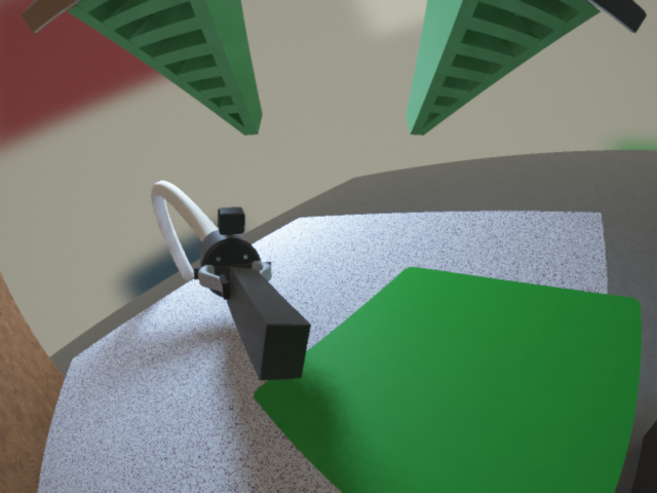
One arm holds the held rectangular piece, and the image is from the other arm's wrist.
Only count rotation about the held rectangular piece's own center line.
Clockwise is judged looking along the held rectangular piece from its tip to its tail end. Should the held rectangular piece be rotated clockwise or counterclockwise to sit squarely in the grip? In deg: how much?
Counterclockwise, 11.1°
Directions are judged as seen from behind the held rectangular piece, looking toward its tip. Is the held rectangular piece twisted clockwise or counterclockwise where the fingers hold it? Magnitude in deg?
Counterclockwise, 11.1°
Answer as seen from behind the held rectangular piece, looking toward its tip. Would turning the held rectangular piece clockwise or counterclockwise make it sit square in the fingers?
Clockwise
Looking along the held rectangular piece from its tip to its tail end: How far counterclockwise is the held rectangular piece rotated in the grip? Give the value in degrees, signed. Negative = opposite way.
-11.1
